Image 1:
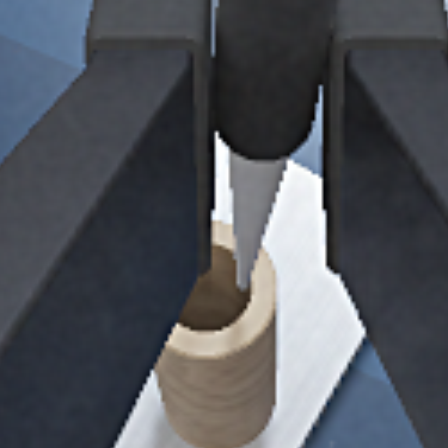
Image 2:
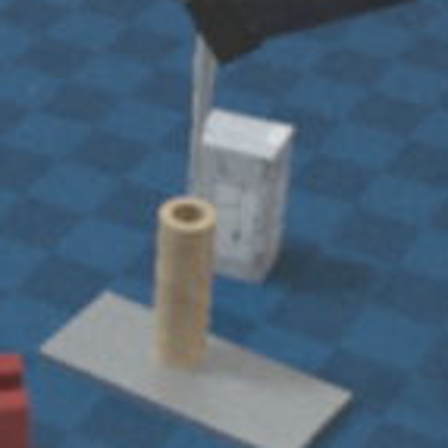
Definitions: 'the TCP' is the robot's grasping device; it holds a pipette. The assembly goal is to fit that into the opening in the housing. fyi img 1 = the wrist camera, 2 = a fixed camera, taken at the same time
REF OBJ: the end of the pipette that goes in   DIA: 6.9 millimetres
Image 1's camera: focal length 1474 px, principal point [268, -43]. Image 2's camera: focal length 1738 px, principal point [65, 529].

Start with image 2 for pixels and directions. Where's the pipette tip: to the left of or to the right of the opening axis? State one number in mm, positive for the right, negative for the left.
1.1
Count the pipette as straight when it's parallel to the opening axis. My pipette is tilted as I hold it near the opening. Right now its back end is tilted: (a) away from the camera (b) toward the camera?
a
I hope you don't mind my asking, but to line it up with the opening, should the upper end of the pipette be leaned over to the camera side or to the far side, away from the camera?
Camera side
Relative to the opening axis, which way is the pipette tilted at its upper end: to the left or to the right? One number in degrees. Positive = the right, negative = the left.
2
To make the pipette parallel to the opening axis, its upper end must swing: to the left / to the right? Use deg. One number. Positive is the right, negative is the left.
-2
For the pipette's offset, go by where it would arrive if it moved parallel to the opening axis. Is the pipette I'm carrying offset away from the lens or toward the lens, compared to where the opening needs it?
It's offset away from the lens.
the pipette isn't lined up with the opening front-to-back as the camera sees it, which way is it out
back, away from the camera
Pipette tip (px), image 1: [243, 284]
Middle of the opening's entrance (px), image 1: [206, 287]
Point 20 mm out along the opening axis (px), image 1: [200, 234]
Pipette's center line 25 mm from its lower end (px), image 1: [250, 220]
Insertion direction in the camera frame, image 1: [0.00, 0.50, 0.87]
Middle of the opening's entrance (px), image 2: [188, 213]
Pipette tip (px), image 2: [193, 192]
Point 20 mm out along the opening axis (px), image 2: [191, 159]
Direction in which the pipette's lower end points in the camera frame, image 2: [-0.04, 0.75, 0.66]
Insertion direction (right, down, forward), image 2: [-0.01, 0.72, 0.69]
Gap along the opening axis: 4.8 mm
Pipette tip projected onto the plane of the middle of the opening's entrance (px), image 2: [192, 205]
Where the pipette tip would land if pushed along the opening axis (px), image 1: [243, 295]
